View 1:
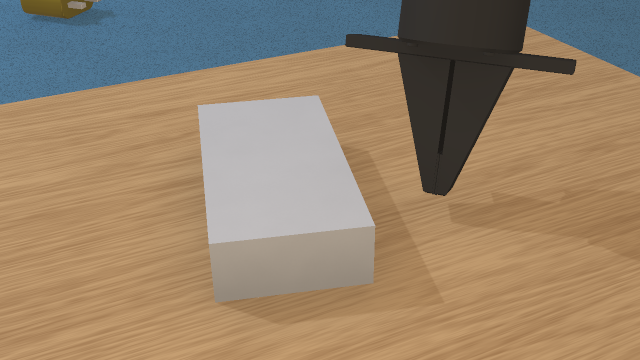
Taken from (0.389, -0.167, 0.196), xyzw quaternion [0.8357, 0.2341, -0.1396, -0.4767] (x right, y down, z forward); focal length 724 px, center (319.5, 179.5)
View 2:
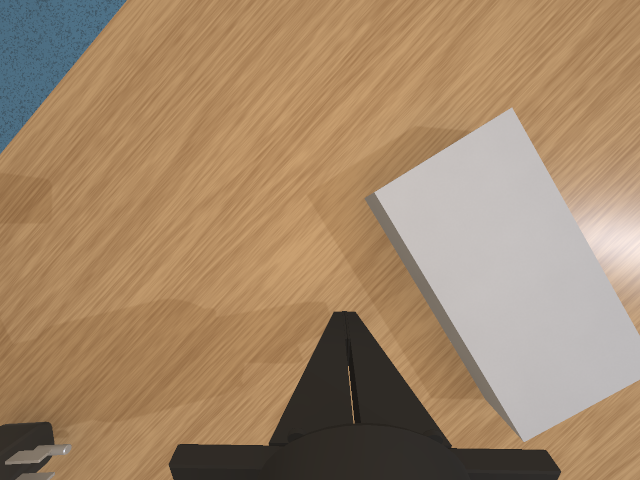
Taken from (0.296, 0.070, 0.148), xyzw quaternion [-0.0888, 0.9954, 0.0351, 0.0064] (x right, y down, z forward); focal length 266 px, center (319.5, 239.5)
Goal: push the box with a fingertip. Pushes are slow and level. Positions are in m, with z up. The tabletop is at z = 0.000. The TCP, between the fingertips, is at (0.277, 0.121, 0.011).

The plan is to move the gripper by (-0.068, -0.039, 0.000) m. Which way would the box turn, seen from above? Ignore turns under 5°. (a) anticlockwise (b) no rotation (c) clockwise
b

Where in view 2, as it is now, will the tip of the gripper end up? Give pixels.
(488, 275)

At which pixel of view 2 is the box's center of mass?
(496, 275)

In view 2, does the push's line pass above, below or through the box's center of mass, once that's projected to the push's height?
Through it
